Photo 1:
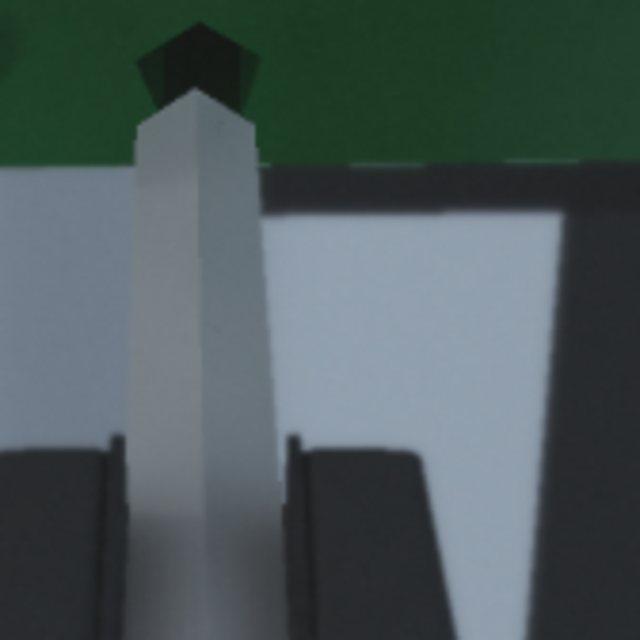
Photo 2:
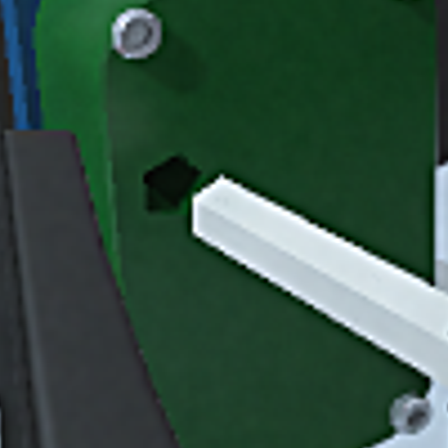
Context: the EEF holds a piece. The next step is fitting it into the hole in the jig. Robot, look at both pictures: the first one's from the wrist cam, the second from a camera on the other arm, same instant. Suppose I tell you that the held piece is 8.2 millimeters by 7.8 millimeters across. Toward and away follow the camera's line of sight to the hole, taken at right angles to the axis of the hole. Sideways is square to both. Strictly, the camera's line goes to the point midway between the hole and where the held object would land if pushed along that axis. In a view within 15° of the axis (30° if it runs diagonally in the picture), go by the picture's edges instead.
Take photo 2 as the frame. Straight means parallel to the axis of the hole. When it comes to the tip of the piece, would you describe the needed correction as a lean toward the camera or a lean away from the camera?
Away

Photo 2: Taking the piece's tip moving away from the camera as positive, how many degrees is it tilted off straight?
-7°

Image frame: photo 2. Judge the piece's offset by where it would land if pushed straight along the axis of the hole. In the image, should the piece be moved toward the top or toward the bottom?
Bottom

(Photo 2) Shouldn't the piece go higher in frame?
No

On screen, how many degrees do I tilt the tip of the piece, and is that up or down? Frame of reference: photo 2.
6°, up

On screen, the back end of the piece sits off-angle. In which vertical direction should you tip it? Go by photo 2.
Down

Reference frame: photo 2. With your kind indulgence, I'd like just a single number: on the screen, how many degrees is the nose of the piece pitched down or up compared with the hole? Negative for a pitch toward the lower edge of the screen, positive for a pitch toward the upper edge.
-6°
